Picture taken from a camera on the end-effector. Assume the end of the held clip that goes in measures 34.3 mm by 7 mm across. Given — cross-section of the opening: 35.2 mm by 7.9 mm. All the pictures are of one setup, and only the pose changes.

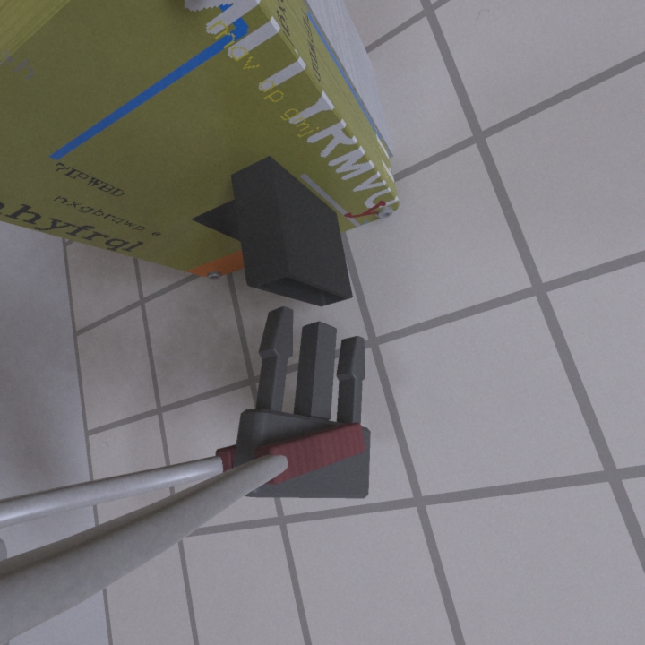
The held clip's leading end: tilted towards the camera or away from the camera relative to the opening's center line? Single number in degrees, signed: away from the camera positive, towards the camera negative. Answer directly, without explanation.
11
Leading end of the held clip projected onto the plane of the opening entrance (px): (314, 297)
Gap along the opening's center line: 8.5 mm

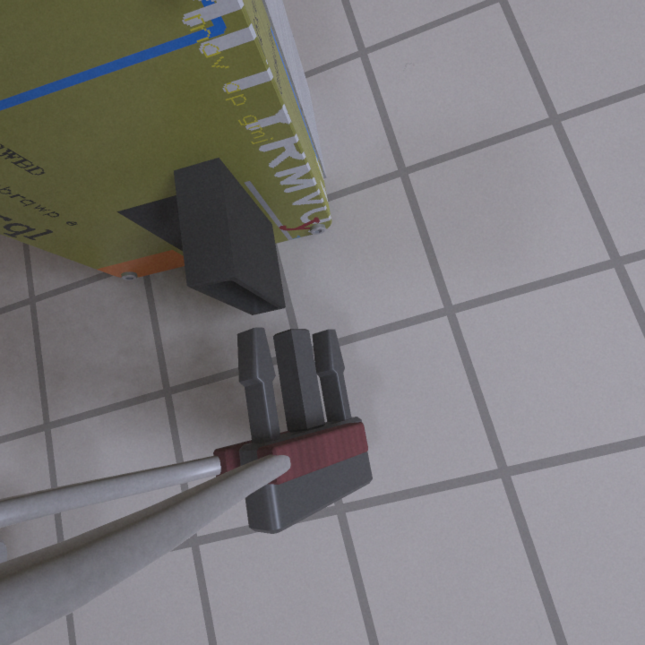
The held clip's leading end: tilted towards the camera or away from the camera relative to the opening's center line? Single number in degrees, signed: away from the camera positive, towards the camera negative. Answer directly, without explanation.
0
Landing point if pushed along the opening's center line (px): (284, 294)
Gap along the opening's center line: 10.3 mm

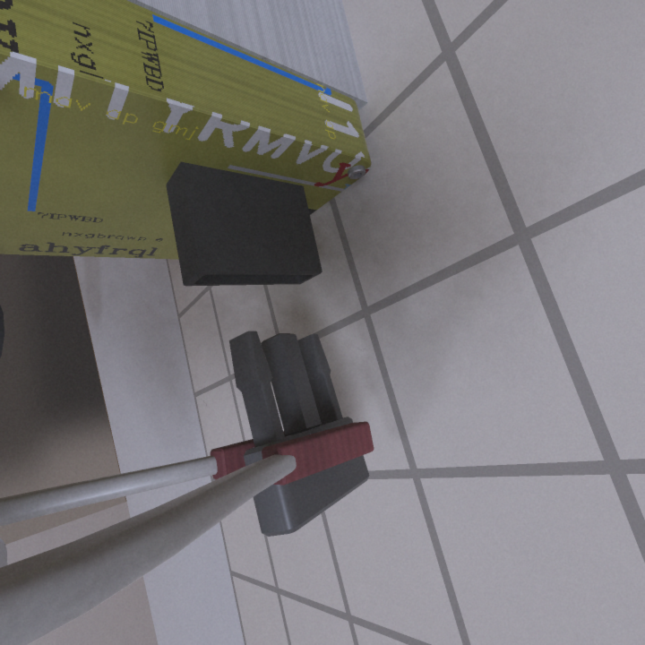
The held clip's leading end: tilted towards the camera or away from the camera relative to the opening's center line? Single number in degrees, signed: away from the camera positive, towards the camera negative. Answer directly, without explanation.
7
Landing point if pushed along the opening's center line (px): (265, 275)
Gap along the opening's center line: 17.5 mm

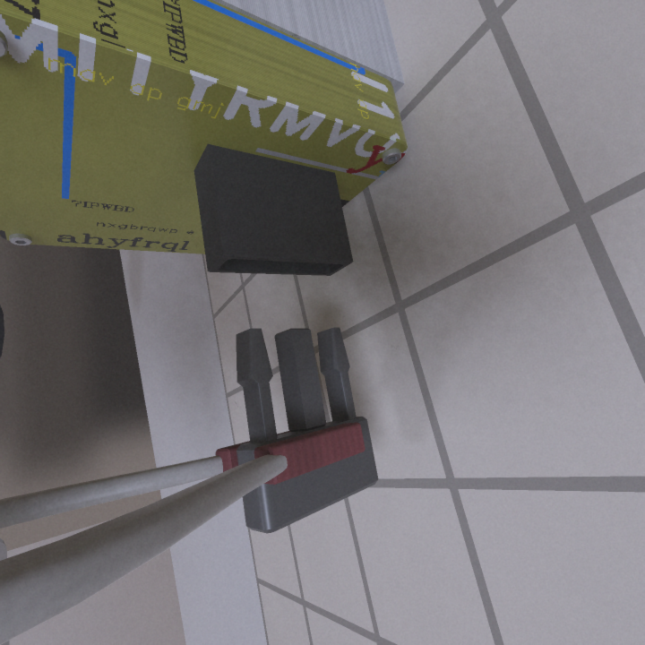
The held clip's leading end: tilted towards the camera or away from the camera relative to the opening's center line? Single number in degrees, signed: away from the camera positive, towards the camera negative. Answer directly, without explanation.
0
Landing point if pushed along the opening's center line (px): (281, 270)
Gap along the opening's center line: 17.1 mm

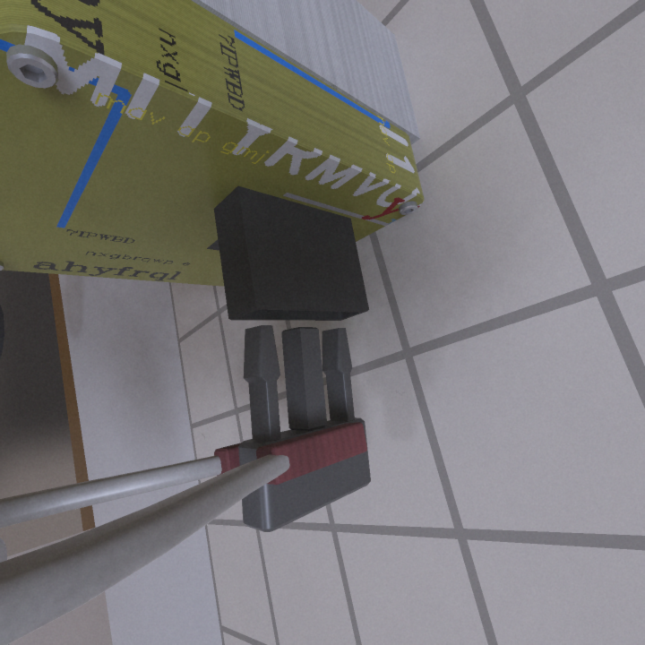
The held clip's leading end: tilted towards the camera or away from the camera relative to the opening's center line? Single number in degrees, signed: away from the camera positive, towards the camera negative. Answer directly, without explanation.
-3
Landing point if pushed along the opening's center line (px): (298, 317)
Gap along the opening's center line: 2.9 mm
